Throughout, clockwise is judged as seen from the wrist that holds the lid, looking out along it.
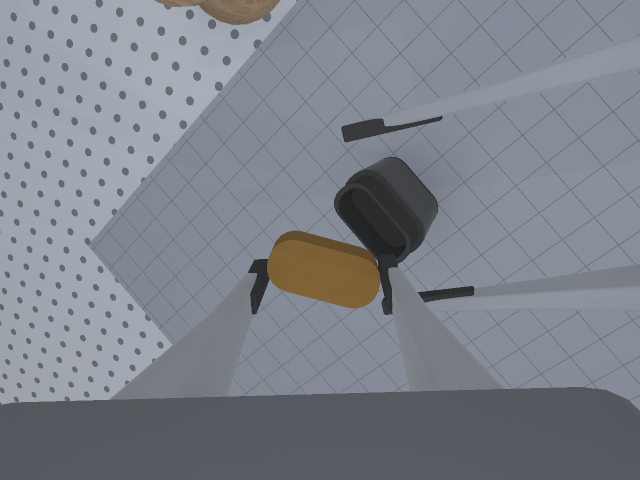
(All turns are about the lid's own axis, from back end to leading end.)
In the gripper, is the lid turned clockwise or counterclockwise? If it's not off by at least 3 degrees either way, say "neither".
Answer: clockwise
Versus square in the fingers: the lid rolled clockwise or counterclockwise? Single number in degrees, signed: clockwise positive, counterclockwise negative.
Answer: 18
